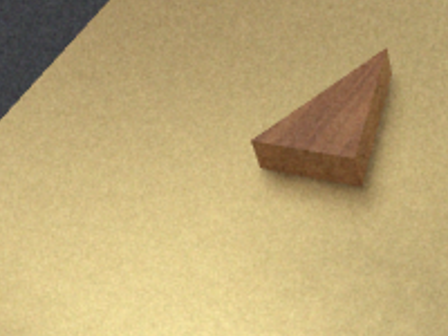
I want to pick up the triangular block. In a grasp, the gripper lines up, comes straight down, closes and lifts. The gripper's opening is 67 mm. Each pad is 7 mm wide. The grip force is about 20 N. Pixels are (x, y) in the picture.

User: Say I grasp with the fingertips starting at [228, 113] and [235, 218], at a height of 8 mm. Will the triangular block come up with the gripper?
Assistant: No.
